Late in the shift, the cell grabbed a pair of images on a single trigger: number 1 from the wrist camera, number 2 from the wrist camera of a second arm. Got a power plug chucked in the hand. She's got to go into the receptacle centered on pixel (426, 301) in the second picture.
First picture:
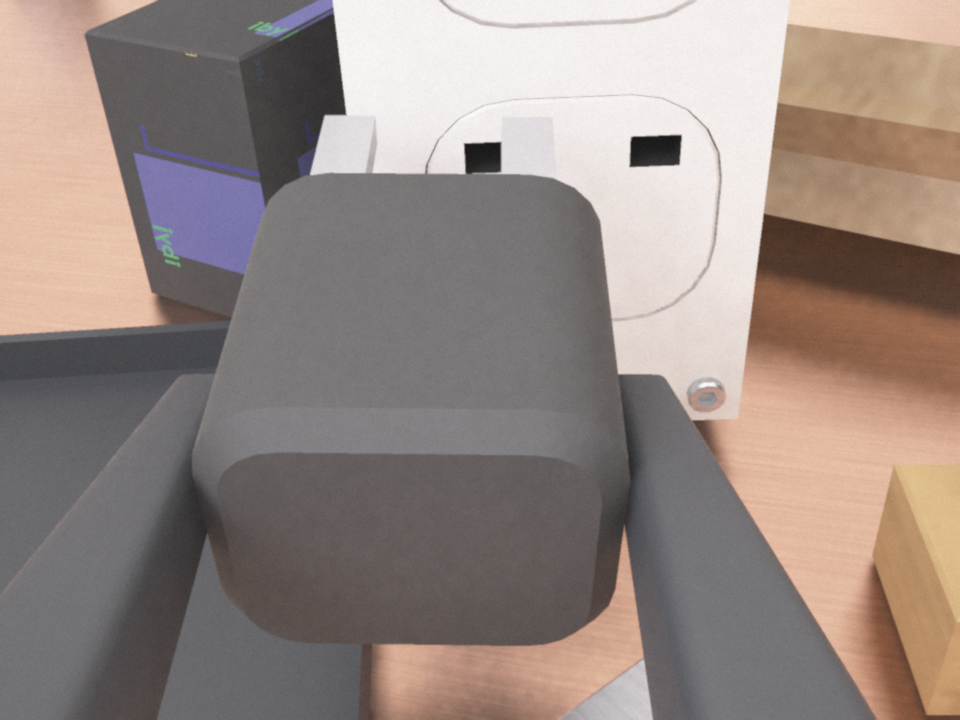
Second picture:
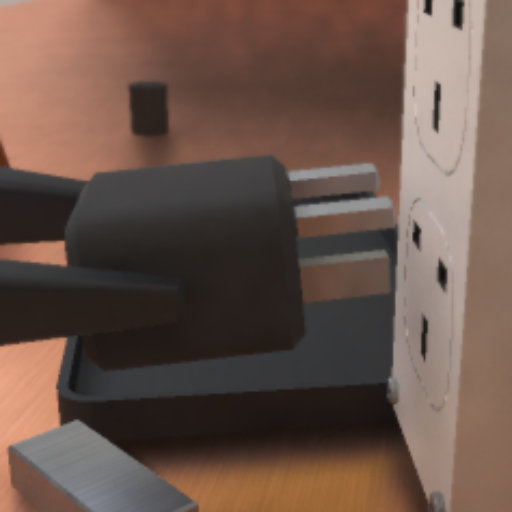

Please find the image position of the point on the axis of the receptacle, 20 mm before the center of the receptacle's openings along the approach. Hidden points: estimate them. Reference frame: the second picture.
[320, 304]
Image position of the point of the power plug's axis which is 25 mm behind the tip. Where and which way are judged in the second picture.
[264, 250]
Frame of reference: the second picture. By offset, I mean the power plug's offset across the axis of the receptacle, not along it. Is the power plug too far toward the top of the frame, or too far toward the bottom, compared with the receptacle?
Too far toward the top
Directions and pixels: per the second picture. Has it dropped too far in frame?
No
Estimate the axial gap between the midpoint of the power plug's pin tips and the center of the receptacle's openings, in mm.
5
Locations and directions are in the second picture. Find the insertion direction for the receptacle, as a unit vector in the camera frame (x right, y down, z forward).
[0.99, -0.02, 0.12]
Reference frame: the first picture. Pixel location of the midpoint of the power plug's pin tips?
[441, 192]
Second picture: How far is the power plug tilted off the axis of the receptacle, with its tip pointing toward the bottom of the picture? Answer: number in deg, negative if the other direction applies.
-5
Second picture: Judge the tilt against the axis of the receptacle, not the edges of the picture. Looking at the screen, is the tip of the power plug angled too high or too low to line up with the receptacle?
Too high
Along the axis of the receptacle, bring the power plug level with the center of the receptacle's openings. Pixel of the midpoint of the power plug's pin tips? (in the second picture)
[409, 236]
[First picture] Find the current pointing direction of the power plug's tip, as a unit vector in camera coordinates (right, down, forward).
[0.02, -0.67, 0.75]
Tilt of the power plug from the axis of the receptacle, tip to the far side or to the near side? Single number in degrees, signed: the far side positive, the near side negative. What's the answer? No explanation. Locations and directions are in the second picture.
-3
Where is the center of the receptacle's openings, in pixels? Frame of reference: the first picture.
[572, 217]
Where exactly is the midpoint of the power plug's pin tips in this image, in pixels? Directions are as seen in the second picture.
[387, 237]
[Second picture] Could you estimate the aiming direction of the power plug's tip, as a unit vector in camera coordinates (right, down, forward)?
[0.99, -0.11, 0.06]
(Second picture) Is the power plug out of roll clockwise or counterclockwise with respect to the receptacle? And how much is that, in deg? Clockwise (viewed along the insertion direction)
2 degrees clockwise
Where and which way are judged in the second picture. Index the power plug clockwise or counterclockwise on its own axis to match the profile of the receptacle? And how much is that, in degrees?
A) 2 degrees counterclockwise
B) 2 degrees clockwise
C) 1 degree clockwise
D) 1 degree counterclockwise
A
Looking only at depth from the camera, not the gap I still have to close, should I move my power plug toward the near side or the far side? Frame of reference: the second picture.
Toward the near side.
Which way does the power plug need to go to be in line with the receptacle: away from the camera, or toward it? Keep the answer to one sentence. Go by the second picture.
It needs to go toward the camera.
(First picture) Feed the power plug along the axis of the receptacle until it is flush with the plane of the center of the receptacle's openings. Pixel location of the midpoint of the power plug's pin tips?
[441, 177]
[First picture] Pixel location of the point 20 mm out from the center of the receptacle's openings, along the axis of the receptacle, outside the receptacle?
[583, 295]
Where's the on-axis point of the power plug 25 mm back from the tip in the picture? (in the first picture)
[431, 313]
